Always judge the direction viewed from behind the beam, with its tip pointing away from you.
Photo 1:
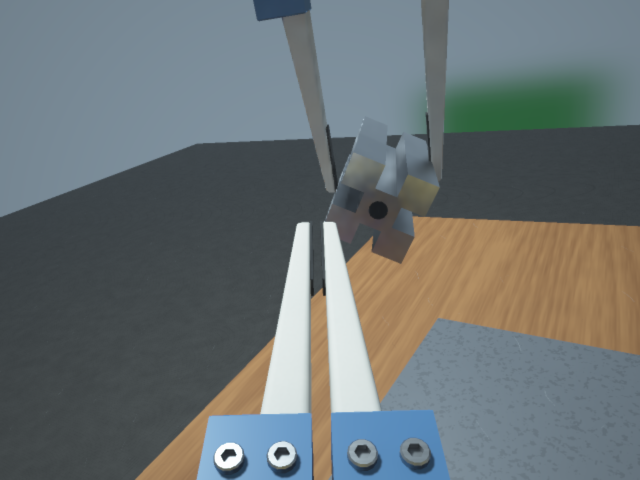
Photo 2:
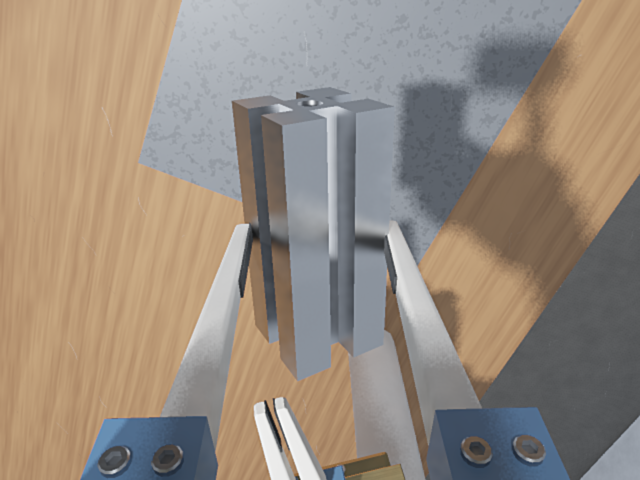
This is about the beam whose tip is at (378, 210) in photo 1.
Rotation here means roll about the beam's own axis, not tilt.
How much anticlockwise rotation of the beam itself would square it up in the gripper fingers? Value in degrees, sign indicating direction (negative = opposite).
-29
